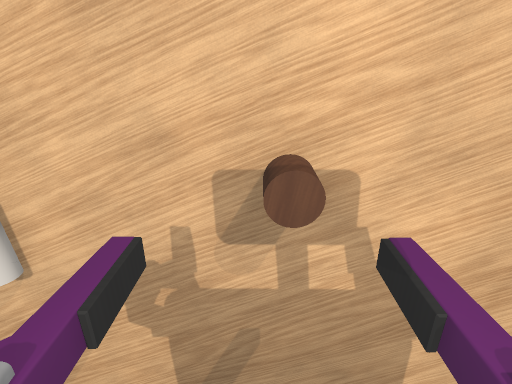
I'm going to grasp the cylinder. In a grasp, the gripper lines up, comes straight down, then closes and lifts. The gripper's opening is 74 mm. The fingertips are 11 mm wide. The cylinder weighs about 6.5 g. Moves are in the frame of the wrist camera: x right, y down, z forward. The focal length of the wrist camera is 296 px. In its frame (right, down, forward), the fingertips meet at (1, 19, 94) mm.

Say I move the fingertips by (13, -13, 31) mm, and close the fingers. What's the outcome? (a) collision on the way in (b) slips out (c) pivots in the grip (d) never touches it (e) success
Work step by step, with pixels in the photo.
Open fingertips: (202, 205) and (379, 206)
Their height above the table: 15 mm
Way in: clear.
The fingers overlap it by 9 mm from their tips.
Width at the pads: 23 mm
Once gripped, the pads press on it about 5° from head-on.
Weight: about 6.5 g
Center of mass: (291, 189), 7 mm horizontally from the middle of where it's gripped
The pads can hold that.
Answer: e
